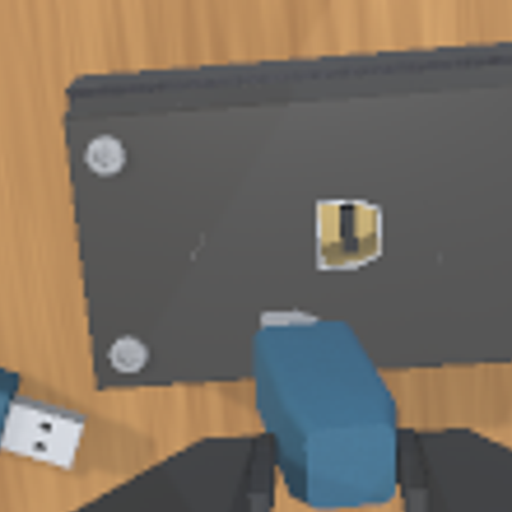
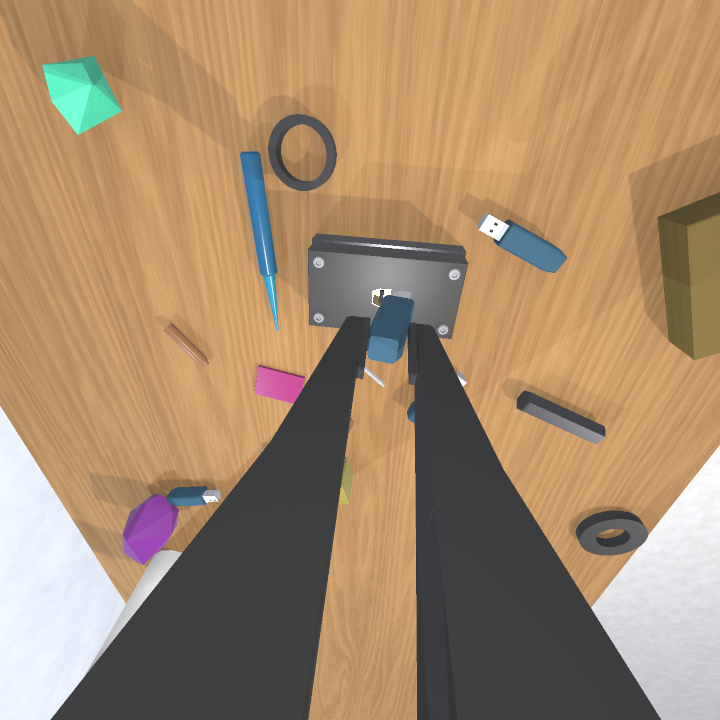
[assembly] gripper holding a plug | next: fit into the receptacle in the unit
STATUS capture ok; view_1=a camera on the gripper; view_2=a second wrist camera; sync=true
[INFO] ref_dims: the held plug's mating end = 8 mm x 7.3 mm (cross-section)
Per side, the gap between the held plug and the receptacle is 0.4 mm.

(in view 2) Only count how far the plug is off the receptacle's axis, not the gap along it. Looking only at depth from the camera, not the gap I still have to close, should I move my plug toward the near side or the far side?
Toward the far side.

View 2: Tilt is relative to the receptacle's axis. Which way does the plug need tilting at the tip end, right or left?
Left

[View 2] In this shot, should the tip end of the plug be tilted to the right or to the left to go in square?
It should be tilted to the left.

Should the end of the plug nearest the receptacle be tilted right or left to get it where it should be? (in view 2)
left

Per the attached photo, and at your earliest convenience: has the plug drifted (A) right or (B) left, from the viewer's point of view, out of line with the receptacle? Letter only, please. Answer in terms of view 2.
A

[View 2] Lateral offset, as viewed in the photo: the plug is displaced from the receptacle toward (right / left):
Right
